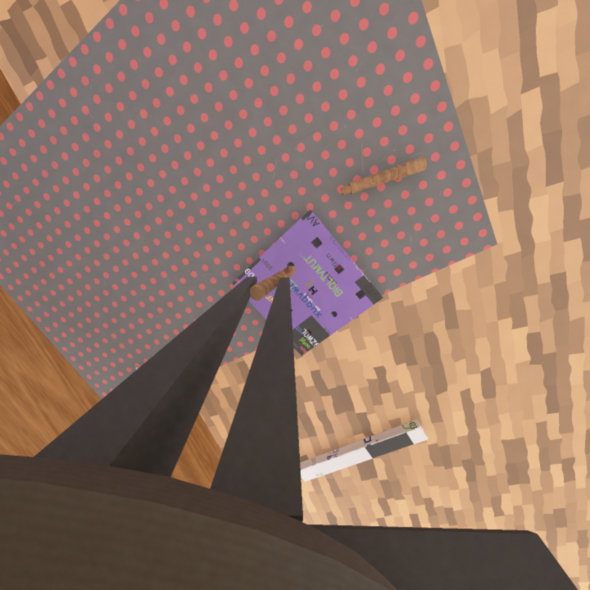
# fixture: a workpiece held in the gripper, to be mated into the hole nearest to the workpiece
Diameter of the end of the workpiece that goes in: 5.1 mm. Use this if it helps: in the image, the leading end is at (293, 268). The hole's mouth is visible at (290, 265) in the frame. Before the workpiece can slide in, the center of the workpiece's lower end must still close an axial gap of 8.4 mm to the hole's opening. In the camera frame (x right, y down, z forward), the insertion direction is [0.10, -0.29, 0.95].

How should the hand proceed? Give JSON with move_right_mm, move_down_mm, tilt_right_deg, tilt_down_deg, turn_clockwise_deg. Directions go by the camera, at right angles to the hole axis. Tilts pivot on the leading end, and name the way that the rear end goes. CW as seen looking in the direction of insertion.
{"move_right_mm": -2.9, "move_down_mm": -0.8, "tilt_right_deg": 16, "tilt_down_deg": -4, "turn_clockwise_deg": 0}
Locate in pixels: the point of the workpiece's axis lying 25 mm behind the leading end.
(279, 277)
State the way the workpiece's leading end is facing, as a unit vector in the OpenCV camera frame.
[0.36, -0.33, 0.87]
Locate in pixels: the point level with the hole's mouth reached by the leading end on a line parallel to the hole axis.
(294, 266)
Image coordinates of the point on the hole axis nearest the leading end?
(289, 267)
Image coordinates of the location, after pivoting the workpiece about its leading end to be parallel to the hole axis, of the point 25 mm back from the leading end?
(288, 276)
